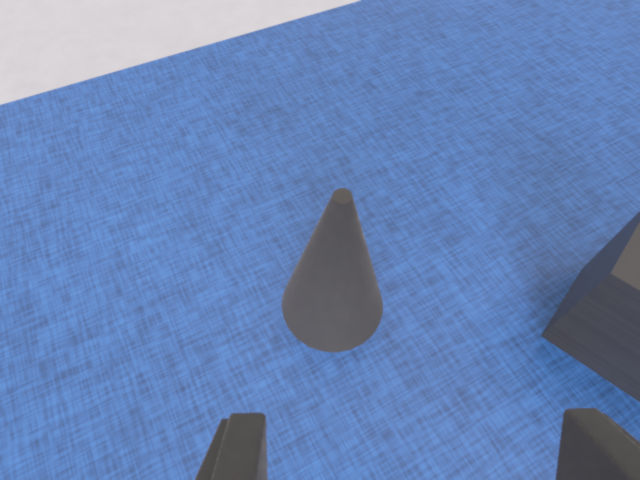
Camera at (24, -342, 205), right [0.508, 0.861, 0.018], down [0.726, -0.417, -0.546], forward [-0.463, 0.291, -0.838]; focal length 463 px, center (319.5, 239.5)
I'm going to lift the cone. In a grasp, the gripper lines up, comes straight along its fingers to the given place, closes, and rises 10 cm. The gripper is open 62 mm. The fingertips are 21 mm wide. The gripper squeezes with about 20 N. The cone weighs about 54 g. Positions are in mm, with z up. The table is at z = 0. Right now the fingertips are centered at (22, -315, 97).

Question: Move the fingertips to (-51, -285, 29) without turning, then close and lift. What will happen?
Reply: It's held firmly, and lifts cleanly.
